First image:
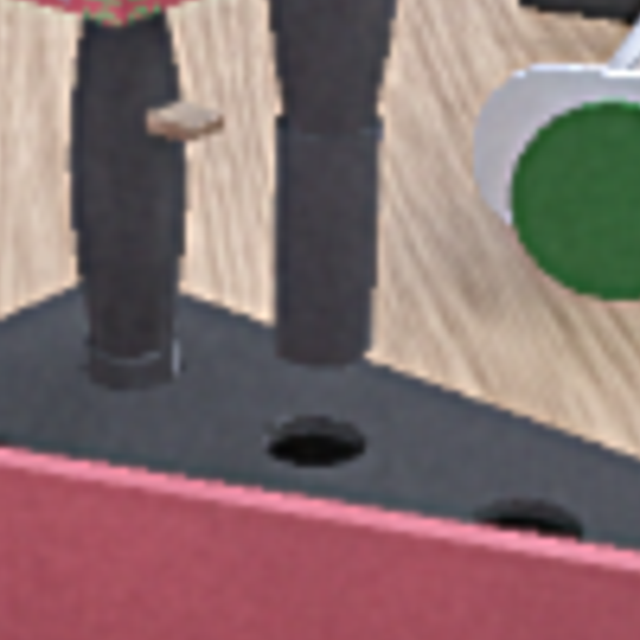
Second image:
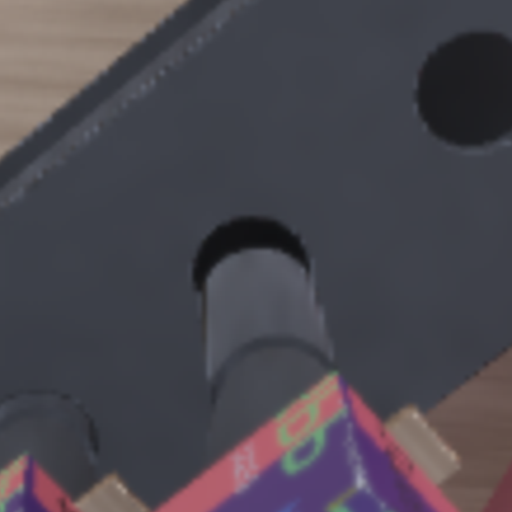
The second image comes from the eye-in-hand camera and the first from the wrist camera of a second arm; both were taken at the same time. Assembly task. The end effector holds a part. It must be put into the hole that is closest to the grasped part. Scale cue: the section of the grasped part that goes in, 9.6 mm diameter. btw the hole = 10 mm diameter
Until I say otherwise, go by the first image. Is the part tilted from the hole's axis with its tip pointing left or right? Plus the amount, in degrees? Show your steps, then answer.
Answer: Tip at (322, 346)
30 mm back along its center line: (331, 38)
If it were straight, that would be at (331, 38)
The difference has a component of 0.0 px left
At about 11.48 px/mm, that's 0.0 / 11.48 = 0.0 mm
Its tail end leans asin(0.0 / 30) = 0° that way
So: 0°

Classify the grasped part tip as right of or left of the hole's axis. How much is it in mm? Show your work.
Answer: Tip at (322, 346), hole at (313, 441)
Gap along the axis ≈ 10.1 mm
Pushed straight in, it lands at (319, 440)
Its miss has a component of 5.8 px right
Scale that way ≈ 10.38 px/mm
Offset = 5.8 / 10.38 = 0.6 mm
So: 0.6 mm right

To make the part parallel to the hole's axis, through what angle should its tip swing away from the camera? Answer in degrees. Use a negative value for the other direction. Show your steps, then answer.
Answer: If it were straight, the part would be seen about 64° from end-on
It's seen about 64° from end-on
Its tail end leans 64 - 64 = 0°
So: 0
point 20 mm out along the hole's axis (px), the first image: (318, 250)
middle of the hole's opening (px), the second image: (251, 274)
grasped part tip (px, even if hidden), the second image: (258, 303)
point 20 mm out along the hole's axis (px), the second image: (266, 349)
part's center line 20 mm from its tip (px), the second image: (274, 386)
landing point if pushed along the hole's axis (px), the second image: (251, 267)

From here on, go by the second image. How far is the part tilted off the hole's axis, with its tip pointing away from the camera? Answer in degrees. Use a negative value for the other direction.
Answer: 0
